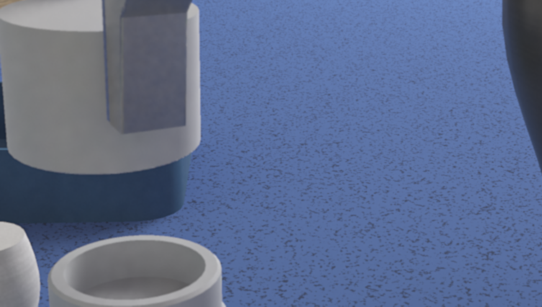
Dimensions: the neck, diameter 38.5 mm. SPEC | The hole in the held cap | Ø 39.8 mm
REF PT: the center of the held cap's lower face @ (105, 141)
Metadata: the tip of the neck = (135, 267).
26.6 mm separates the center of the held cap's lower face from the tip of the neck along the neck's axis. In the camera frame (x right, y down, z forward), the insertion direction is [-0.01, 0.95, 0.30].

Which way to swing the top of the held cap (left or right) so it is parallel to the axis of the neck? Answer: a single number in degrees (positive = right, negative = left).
-0.6

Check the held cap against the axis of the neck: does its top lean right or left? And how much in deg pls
Right, 0.6°

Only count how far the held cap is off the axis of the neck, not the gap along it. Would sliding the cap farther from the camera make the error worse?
Yes

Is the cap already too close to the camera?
No
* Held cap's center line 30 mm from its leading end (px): (99, 10)
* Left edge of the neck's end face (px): (51, 274)
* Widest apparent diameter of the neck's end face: 167 px
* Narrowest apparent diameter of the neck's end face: 69 px
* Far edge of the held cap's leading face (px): (105, 114)
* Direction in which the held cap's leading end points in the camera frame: [-0.02, 0.95, 0.31]
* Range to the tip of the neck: 22.9 cm
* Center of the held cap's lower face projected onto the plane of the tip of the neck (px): (111, 249)
